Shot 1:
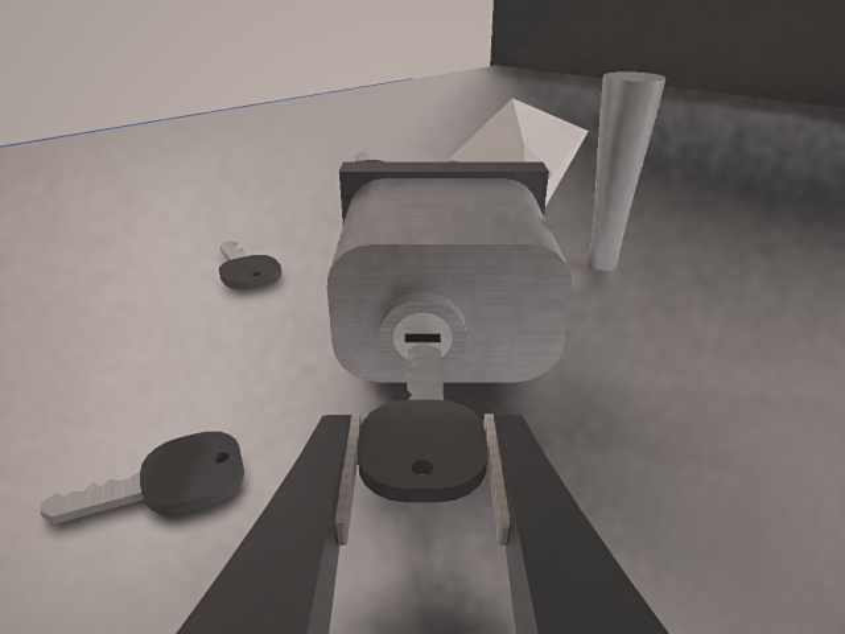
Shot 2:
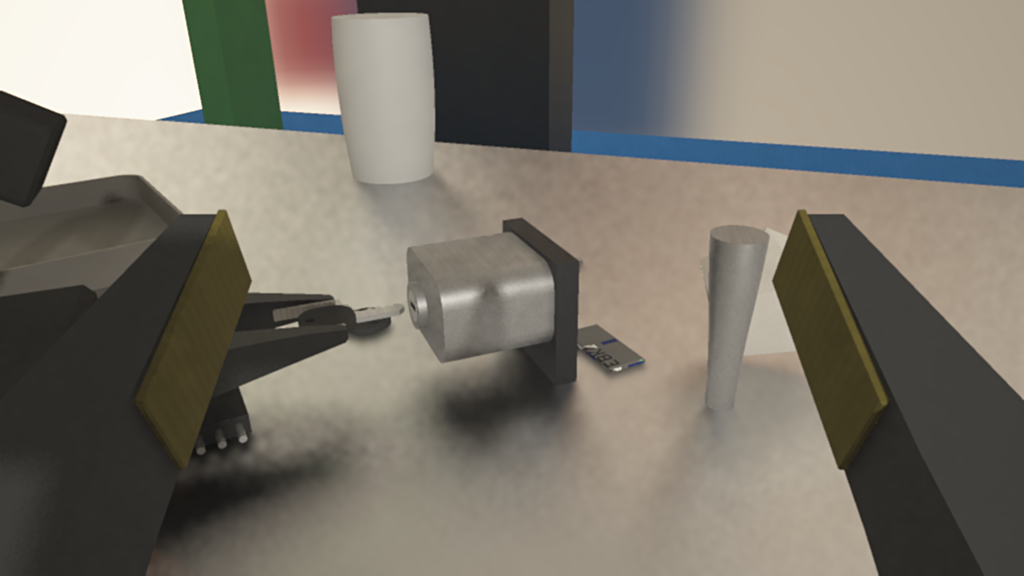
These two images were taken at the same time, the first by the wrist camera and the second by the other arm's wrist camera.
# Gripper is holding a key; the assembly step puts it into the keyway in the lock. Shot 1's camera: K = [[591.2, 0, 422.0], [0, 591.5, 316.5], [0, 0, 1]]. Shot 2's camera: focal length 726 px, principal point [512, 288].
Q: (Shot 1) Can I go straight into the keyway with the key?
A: Yes. It's lined up and straight, so slide it straight in.
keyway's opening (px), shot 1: [422, 338]
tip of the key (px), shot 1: [422, 348]
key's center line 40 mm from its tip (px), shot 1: [422, 466]
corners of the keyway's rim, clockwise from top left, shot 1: [404, 333], [440, 333], [440, 342], [404, 342]
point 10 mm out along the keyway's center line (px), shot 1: [422, 361]
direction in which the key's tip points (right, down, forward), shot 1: [0.00, -0.51, 0.86]
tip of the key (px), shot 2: [403, 307]
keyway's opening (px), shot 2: [412, 306]
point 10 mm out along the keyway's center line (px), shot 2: [391, 309]
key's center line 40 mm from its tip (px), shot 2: [315, 323]
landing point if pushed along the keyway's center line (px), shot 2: [412, 306]
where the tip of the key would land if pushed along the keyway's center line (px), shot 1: [422, 338]
